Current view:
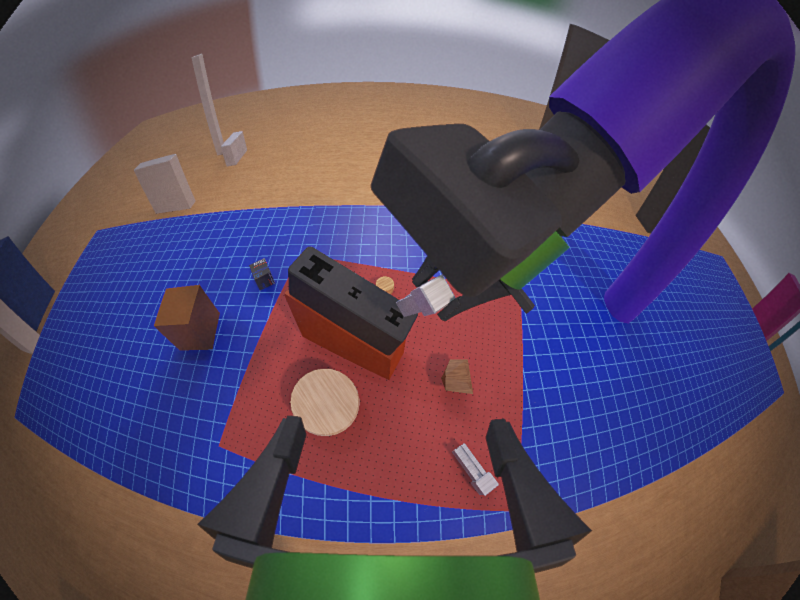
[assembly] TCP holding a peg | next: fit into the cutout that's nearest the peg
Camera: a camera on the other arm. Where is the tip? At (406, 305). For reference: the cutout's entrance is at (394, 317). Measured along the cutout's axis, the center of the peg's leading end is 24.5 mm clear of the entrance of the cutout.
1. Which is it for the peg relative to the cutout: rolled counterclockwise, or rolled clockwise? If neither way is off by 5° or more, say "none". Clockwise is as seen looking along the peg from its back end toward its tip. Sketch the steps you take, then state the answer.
Across its tip, its midline runs from (402, 299) to (410, 312)
Matched to the cutout, that would run from (400, 301) to (412, 310)
So it's rolled about 25° clockwise
Answer: clockwise
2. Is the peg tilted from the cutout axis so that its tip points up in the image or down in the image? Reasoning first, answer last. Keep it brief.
Tip at (406, 305)
50 mm back along its center line: (431, 296)
If it were straight, that would be at (428, 274)
The difference has a component of 19.0 px down in the image
At about 1.25 px/mm, that's 19.0 / 1.25 = 15.2 mm
Its back end leans asin(15.2 / 50) = 18° that way, so its tip points up in the image
Answer: up
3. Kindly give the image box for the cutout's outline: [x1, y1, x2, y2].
[385, 307, 403, 327]
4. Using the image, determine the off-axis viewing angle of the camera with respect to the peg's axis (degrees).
22
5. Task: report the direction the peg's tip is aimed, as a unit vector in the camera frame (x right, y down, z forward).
[-0.33, 0.14, 0.93]
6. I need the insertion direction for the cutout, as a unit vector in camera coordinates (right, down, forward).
[-0.30, 0.44, 0.85]
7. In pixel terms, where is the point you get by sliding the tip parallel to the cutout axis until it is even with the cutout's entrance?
(397, 317)
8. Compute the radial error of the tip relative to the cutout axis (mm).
2.9
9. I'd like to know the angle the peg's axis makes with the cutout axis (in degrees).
18
